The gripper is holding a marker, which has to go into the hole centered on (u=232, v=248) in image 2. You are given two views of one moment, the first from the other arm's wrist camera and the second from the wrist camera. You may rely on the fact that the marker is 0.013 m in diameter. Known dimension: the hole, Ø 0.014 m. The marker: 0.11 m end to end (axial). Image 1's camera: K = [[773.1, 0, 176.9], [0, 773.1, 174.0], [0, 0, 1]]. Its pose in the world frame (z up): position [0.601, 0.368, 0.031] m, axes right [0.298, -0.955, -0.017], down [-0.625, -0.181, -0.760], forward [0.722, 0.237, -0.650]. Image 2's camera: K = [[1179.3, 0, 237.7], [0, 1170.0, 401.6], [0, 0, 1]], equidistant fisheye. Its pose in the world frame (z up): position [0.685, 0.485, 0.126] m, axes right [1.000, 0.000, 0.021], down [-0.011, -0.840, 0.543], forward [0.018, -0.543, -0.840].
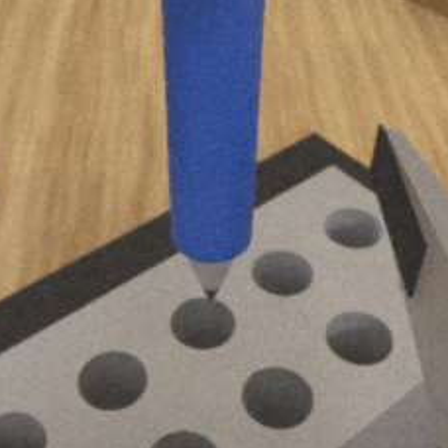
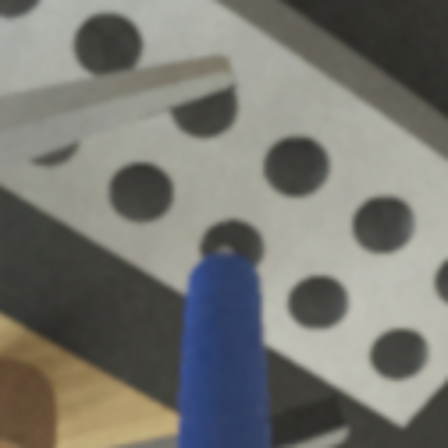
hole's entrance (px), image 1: (277, 397)
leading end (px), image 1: (211, 296)
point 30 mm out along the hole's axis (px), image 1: (289, 295)
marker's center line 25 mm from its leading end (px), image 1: (211, 189)
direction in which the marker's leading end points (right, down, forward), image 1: [0.02, 0.75, 0.66]
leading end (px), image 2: (224, 247)
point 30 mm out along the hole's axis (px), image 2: (234, 316)
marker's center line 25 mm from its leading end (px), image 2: (224, 310)
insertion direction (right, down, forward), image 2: [-0.02, -0.54, 0.84]
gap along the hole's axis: 27.3 mm
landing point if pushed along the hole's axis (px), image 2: (223, 192)
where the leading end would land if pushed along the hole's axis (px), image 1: (209, 387)
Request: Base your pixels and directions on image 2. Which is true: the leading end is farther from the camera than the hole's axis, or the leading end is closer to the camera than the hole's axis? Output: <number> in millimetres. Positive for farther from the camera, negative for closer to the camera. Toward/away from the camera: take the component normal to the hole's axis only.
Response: -13.2
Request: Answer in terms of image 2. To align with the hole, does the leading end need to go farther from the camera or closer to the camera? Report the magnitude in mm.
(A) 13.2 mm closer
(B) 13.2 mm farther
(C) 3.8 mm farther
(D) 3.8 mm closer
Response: B
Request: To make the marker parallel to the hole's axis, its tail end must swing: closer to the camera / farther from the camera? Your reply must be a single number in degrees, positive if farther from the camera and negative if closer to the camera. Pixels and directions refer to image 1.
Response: 1
